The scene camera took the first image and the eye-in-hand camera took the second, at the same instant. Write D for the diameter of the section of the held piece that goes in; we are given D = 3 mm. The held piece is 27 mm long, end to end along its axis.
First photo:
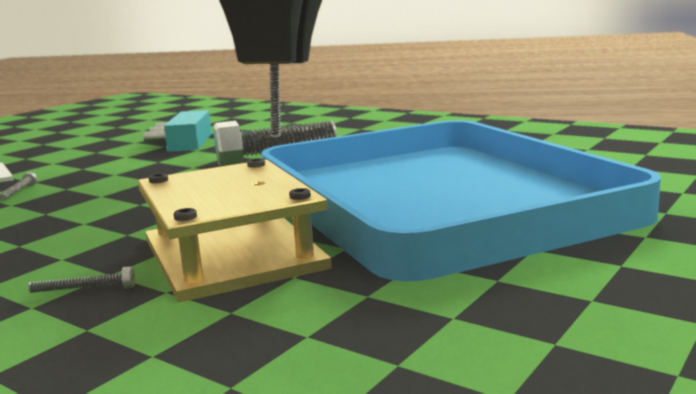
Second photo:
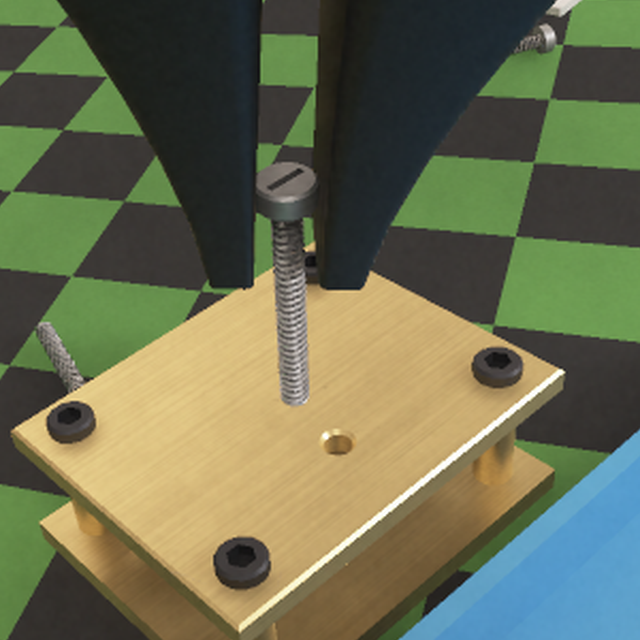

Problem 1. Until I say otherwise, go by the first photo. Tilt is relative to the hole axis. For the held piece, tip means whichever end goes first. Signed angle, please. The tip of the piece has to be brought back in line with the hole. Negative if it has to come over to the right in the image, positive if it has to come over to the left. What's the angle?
-4.2°

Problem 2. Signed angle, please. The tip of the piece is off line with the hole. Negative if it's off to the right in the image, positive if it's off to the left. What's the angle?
4.2°

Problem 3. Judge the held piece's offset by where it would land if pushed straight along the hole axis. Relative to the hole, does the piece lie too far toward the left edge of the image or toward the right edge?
It lies too far toward the right edge.

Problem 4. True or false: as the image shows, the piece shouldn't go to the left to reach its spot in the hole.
False

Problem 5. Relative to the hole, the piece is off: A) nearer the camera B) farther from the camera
A

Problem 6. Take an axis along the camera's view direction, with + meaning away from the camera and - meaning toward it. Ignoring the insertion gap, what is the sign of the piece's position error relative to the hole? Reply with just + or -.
-

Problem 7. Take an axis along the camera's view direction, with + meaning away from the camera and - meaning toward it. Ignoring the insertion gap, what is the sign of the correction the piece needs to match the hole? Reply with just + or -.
+
